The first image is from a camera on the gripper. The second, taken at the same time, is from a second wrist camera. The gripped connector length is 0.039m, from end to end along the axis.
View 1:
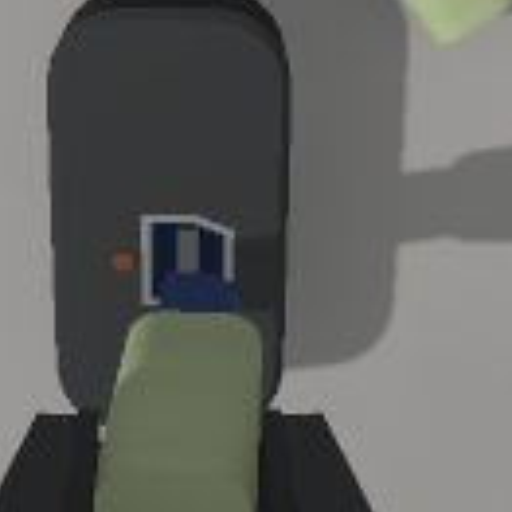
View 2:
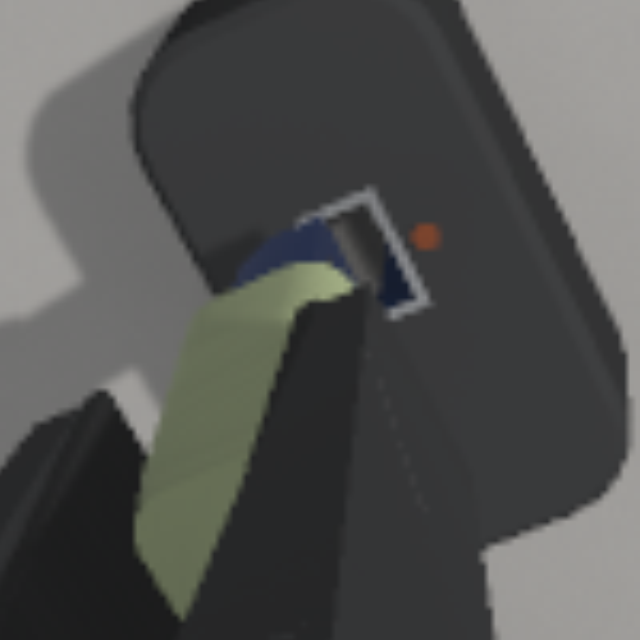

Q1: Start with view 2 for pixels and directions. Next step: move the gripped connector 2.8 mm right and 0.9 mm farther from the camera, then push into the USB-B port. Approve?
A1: Not yet. Swing the gripped connector's tail end 2.0° farther from the camera, pivoting on its tip. Then make that move, and guide it straight in.
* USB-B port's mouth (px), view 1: (187, 261)
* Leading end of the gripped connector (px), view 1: (201, 307)
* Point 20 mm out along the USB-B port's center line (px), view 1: (183, 346)
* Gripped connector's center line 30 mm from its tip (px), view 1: (180, 466)
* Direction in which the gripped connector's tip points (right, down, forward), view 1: [0.07, -0.27, 0.96]
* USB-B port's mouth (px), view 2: (345, 270)
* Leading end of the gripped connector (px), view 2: (301, 281)
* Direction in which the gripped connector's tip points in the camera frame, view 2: [-0.05, -0.45, 0.89]
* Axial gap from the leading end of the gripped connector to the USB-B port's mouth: 6.0 mm
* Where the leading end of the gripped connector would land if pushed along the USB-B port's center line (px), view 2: (311, 248)
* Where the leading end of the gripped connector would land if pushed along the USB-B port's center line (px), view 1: (202, 284)
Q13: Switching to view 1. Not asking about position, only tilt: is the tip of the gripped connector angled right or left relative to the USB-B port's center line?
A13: Right
